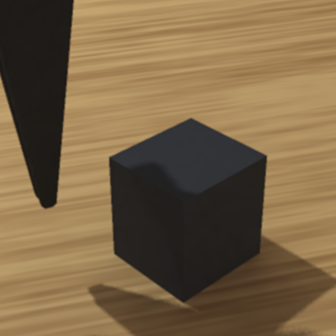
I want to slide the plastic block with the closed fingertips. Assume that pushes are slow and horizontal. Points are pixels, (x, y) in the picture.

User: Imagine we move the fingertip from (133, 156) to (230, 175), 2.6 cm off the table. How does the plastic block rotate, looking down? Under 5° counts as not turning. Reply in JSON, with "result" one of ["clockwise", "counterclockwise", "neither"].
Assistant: {"result": "clockwise"}
